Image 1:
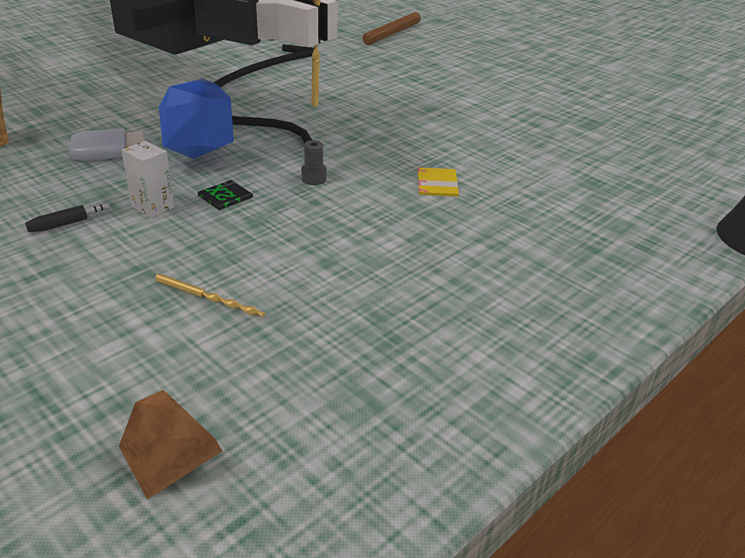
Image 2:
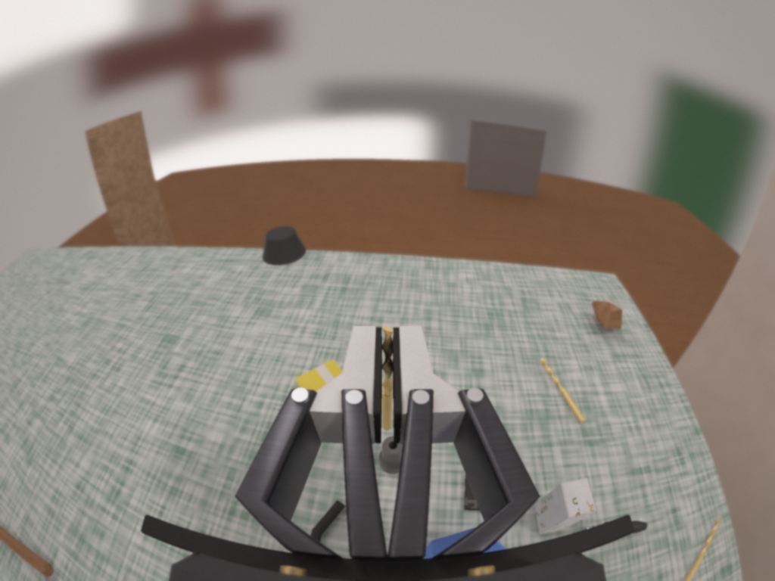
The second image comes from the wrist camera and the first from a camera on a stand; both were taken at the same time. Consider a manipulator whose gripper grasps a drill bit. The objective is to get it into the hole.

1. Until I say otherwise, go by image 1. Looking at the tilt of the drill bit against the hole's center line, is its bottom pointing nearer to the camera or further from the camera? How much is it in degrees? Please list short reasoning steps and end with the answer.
Bottom at (314, 105)
50 mm back along its center line: (316, 19)
If it were straight, that would be at (314, 18)
The difference has a component of 0.8 px nearer to the camera
At about 0.56 px/mm, that's 0.8 / 0.56 = 1.4 mm
Its rear end leans asin(1.4 / 50) = 2° that way, so its bottom points further from the camera
Answer: Further, 2°
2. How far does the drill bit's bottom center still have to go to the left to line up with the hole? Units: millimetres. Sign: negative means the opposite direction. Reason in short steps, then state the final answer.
Bottom at (314, 105), hole at (313, 144)
Gap along the axis ≈ 23.4 mm
Pushed straight in, it lands at (315, 141)
Its miss has a component of 1.5 px to the right
Scale that way ≈ 1.66 px/mm
Offset = 1.5 / 1.66 = 0.9 mm
Answer: 0.9
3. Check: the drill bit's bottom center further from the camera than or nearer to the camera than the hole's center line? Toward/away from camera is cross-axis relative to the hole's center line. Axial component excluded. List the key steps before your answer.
Image 1: bottom at (314, 105), hole at (313, 144)
Image 2: bottom at (387, 427), hole at (393, 445)
Let g be the gap along the axis, d the offset away from image 1's camera, and s the offset to the right in image 1
s ≈ 0.9 mm
In image 1 it looks 22.6 mm out along the axis: 0.9 g + 0.44 d = 22.6
In image 2 it looks 8.6 mm out along the axis: 0.43 g - 0.64 d + 0.64 s = 8.6
Solving: g = 23.5 mm, d = 3.3 mm
Answer: Further
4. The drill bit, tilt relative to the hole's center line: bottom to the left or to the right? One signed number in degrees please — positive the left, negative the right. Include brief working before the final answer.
Bottom at (314, 105)
50 mm back along its center line: (316, 19)
If it were straight, that would be at (314, 18)
The difference has a component of 2.2 px to the right
At about 1.84 px/mm, that's 2.2 / 1.84 = 1.2 mm
Its rear end leans asin(1.2 / 50) = 1° that way, so its bottom points to the left
Answer: 1
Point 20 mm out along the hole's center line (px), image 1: (313, 112)
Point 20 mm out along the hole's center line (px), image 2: (393, 427)
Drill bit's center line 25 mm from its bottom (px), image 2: (387, 395)
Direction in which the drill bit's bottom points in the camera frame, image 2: [0.00, 0.82, 0.57]
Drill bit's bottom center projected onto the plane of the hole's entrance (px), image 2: (387, 447)
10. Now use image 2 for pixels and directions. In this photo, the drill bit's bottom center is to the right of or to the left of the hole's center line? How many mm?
Left, 3.1 mm
